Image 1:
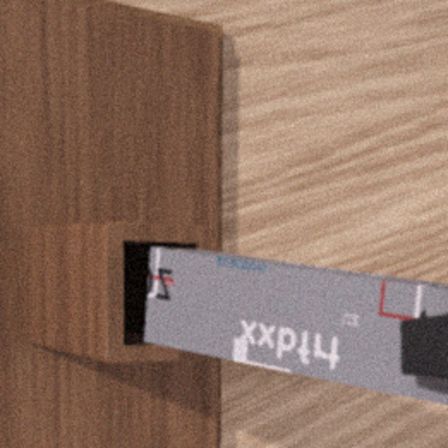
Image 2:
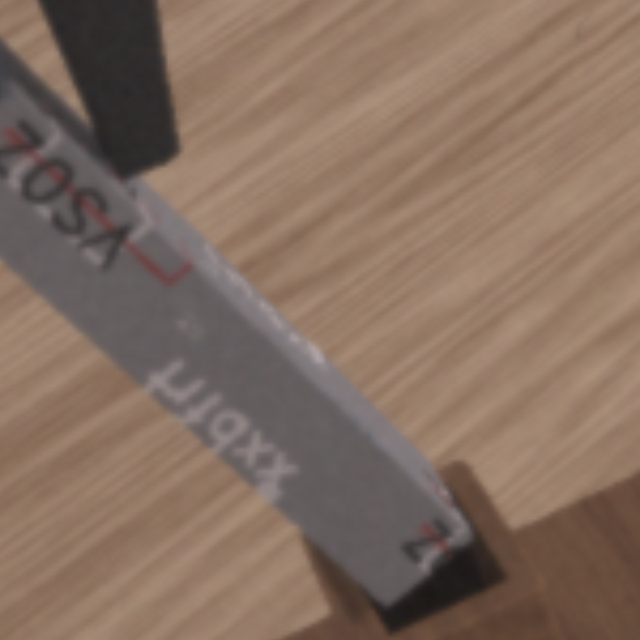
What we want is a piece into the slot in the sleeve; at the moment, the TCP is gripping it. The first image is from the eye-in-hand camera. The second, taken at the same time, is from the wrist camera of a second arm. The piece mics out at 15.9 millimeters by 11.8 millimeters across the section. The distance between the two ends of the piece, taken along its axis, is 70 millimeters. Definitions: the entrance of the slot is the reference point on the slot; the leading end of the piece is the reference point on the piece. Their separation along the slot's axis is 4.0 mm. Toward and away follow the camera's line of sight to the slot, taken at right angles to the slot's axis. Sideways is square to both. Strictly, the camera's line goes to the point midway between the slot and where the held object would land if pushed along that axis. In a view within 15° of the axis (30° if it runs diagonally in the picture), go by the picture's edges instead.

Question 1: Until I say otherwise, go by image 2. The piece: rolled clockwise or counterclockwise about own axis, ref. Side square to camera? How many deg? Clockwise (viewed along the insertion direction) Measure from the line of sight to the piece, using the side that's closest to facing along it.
clockwise, 11°

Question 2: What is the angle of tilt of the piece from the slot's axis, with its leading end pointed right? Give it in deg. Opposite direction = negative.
20

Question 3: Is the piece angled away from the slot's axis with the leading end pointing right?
yes
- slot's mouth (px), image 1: (162, 293)
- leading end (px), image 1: (172, 294)
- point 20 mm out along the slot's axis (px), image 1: (217, 298)
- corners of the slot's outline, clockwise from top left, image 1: (123, 240), (198, 243), (198, 343), (123, 346)
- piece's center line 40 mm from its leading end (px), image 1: (366, 327)
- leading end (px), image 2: (408, 532)
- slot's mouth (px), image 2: (419, 557)
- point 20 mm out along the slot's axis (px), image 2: (368, 424)
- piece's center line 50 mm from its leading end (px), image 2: (94, 236)
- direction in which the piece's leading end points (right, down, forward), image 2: [0.44, 0.55, 0.71]
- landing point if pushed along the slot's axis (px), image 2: (418, 557)
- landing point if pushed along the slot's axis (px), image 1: (162, 293)

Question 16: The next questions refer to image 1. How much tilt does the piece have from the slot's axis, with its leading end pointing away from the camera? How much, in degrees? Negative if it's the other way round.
-20
